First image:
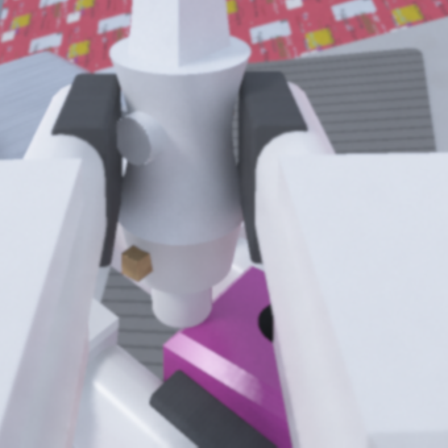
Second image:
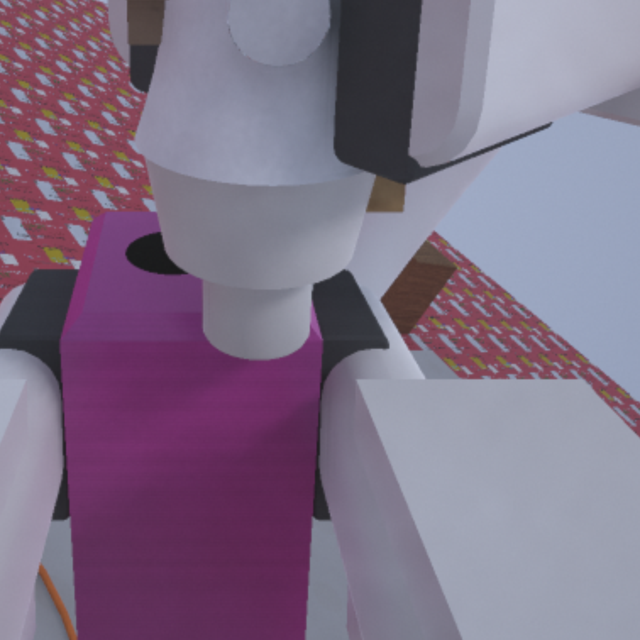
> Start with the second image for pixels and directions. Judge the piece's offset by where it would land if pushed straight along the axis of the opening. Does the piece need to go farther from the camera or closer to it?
Farther from the camera, by 19 mm.
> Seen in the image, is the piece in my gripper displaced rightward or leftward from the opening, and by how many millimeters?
Rightward, 10 mm
